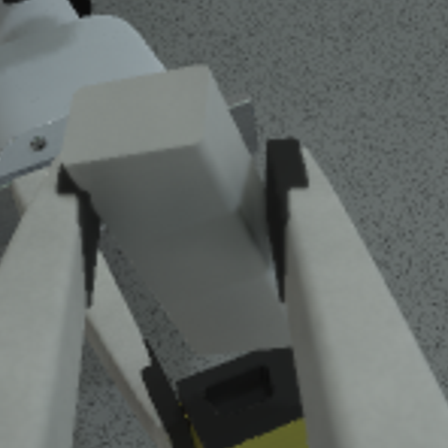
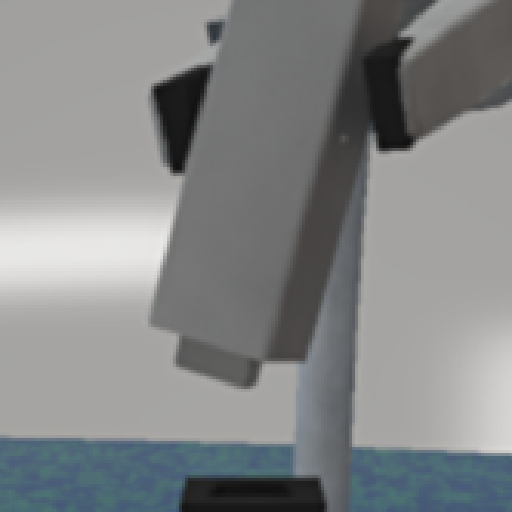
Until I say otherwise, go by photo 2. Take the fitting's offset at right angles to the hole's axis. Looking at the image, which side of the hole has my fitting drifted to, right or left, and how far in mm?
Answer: Left, 6 mm
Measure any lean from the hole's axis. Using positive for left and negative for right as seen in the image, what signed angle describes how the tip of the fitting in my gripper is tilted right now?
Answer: 15°
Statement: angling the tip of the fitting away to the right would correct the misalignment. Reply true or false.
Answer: true
